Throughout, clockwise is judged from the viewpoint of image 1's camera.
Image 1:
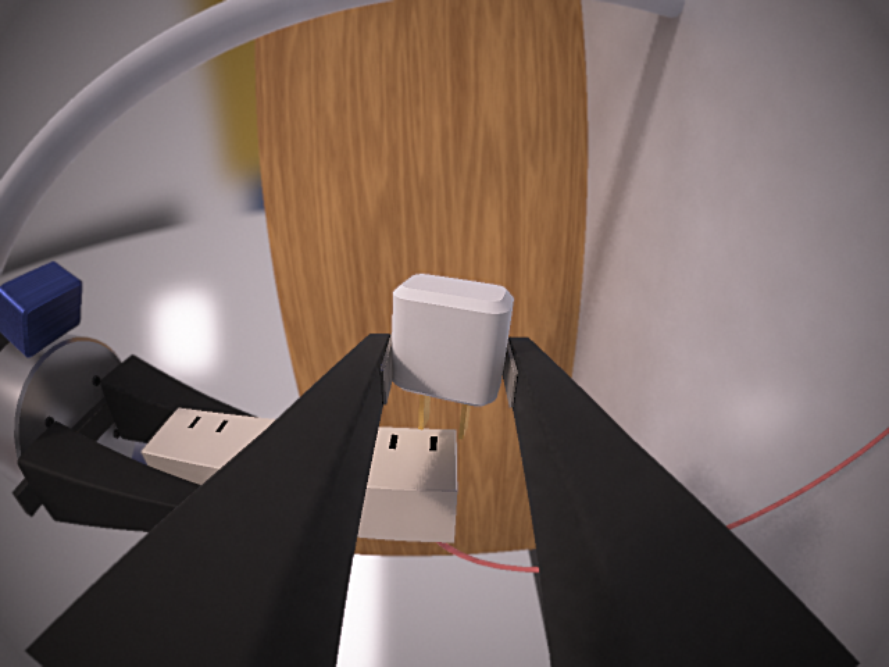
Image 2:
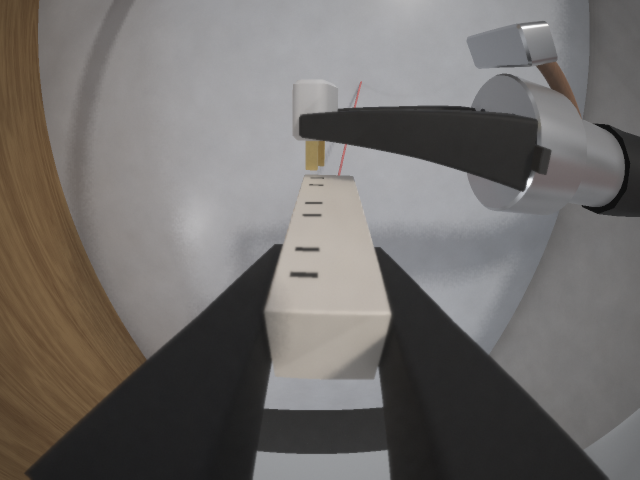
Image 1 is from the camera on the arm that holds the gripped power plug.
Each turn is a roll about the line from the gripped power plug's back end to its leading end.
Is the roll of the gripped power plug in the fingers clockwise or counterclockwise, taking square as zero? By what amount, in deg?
Clockwise, 15°
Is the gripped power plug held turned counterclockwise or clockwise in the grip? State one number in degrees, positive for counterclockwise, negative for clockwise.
-15
